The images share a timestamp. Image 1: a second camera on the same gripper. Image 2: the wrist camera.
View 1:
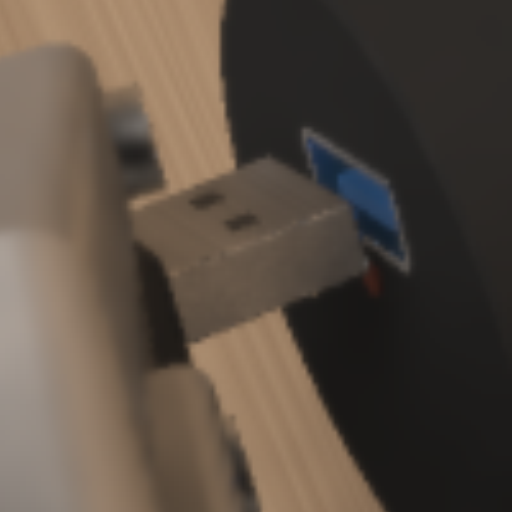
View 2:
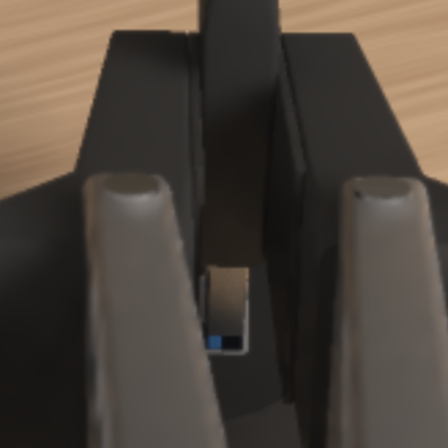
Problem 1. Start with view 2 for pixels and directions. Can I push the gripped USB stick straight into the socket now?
Yes. It's lined up and straight, so push it straight in.
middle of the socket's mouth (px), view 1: (355, 197)
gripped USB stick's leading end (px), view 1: (320, 211)
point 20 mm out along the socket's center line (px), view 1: (44, 315)
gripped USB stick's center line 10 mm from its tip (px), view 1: (168, 272)
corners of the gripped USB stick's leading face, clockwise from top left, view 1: (270, 153), (353, 200), (373, 272), (289, 221)
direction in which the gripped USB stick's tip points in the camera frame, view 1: [0.91, -0.33, 0.23]
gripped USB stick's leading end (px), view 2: (223, 300)
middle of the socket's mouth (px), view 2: (223, 313)
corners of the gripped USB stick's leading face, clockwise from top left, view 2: (204, 264), (241, 265), (244, 337), (205, 336)
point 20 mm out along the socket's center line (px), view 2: (230, 184)
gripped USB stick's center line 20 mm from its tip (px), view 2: (230, 172)
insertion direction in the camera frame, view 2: [-0.01, 0.78, 0.62]
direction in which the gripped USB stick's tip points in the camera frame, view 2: [0.00, 0.76, 0.64]
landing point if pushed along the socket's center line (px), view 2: (223, 314)
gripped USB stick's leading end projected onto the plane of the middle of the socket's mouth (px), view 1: (355, 197)
